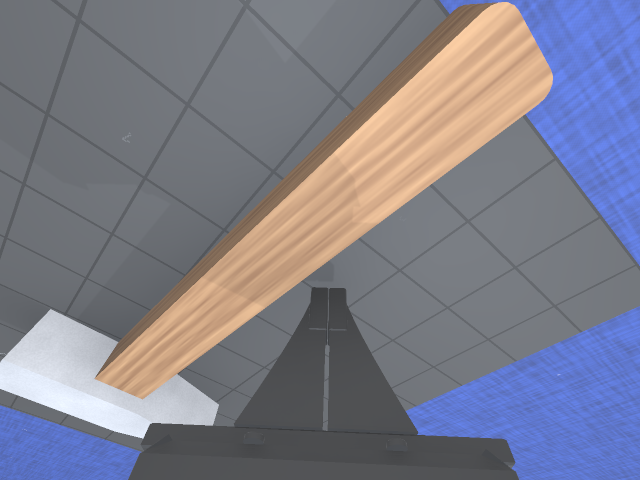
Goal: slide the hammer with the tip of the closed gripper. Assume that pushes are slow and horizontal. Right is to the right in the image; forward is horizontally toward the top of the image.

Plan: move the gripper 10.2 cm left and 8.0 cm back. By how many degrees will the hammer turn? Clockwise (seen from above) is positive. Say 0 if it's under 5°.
24

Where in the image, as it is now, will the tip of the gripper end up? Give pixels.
(145, 390)

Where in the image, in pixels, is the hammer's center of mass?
(120, 373)

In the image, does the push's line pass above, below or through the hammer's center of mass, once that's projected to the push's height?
Below it
